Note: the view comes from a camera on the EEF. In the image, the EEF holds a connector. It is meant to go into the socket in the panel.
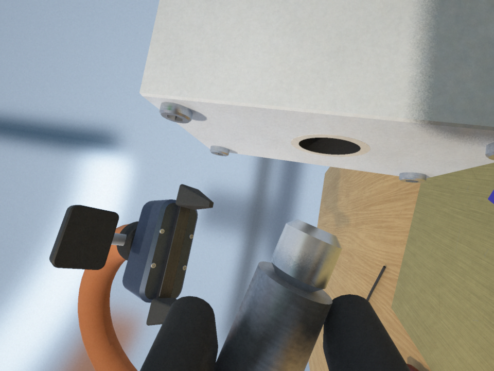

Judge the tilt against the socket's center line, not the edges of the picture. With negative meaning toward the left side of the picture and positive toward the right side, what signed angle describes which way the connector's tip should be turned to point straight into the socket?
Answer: -14°
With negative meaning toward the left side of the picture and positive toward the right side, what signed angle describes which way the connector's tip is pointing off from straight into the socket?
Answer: +14°
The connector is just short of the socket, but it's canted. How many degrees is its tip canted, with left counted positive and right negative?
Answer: -14°
